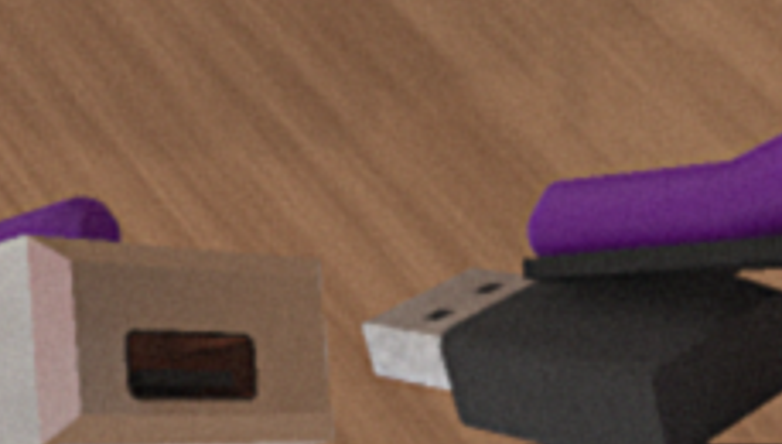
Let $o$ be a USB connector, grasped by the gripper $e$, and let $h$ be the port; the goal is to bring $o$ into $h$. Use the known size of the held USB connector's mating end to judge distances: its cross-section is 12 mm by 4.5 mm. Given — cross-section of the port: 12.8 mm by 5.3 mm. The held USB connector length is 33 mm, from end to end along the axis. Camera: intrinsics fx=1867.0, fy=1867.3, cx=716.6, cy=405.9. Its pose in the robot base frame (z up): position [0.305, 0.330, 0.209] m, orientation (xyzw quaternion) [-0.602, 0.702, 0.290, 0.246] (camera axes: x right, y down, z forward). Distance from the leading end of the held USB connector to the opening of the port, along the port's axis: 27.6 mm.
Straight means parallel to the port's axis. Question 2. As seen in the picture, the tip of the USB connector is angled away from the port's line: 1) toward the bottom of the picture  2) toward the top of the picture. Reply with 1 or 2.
2
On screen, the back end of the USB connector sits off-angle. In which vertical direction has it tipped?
Down
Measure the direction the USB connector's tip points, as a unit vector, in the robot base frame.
[0.25, 0.97, 0.03]
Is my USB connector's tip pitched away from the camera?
Yes.
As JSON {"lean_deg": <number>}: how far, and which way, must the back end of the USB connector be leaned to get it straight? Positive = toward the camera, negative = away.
{"lean_deg": -6}
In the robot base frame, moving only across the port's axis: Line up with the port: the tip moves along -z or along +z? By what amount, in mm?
2.1 mm +z
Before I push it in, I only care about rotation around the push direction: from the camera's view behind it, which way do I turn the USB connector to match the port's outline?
Clockwise
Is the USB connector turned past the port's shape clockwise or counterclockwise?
counterclockwise
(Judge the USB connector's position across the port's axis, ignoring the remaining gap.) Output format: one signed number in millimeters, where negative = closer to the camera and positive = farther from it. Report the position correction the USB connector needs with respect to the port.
-2.1
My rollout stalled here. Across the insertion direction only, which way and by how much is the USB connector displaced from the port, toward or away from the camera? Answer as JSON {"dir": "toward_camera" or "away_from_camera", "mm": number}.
{"dir": "away_from_camera", "mm": 2.1}
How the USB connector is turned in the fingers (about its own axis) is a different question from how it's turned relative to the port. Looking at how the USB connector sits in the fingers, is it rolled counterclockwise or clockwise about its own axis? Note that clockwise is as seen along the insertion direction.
counterclockwise
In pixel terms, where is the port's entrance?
(193, 366)
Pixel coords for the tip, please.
(424, 319)
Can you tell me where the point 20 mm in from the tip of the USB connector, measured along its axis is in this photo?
(599, 350)
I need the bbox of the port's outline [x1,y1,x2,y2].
[128, 334, 254, 396]
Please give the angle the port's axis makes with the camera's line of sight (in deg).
37
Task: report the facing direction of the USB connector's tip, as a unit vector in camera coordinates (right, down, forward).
[-0.74, -0.14, 0.66]
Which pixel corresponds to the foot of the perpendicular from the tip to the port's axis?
(404, 319)
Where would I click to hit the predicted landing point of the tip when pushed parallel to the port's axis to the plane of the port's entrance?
(213, 365)
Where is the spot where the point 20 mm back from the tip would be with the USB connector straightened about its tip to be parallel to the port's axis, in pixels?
(610, 279)
